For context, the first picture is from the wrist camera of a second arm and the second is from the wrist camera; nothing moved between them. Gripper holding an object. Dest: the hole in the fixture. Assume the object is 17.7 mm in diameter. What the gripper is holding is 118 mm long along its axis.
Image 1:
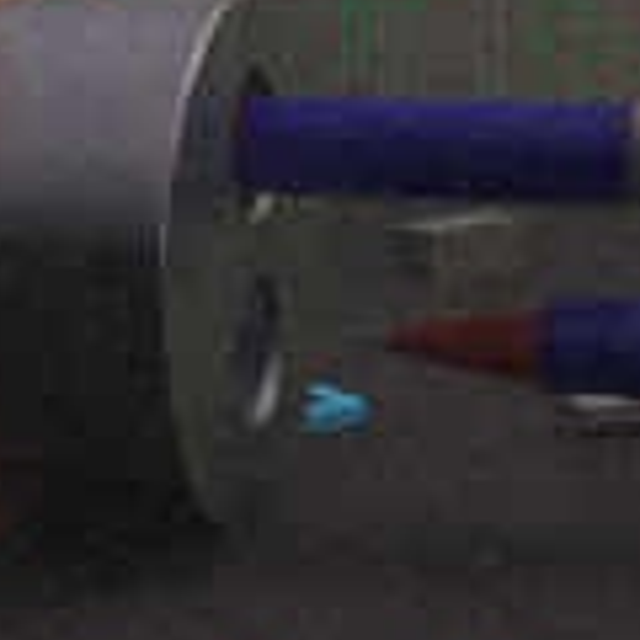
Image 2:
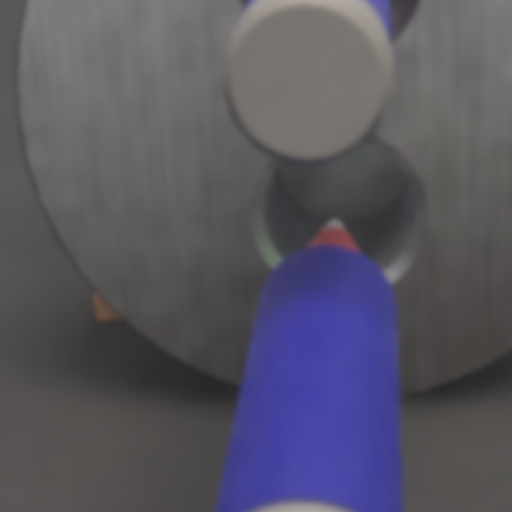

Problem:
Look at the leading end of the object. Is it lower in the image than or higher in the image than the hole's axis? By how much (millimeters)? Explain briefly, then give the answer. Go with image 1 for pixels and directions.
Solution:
Leading end at (344, 336), hole at (259, 350)
Gap along the axis ≈ 16.4 mm
Pushed straight in, it lands at (258, 332)
Its miss has a component of 18.1 px up in the image
Scale that way ≈ 5.37 px/mm
Offset = 18.1 / 5.37 = 3.4 mm
Answer: higher, 3.4 mm

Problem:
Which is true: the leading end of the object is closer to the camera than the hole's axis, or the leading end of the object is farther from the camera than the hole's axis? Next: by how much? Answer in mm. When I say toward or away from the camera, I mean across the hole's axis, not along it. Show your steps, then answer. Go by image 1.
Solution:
Image 1: leading end at (344, 336), hole at (259, 350)
Image 2: leading end at (335, 225), hole at (339, 215)
Let g be the gap along the axis, d the offset away from image 1's camera, and s the offset downward in image 1
s ≈ -3.4 mm
In image 1 it looks 15.4 mm out along the axis: 0.96 g + 0.29 d = 15.4
In image 2 it looks -0.5 mm across the axis (right is positive): 0.99 d - 0.13 s = -0.5
Solving: g = 16.3 mm, d = -1.0 mm
Answer: closer, 1.0 mm
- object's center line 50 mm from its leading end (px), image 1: (616, 348)
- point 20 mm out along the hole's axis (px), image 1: (363, 355)
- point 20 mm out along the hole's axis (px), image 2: (336, 254)
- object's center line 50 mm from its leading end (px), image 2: (324, 347)
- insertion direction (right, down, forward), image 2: [0.02, -0.43, 0.90]
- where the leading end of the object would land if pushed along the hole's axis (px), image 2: (337, 194)
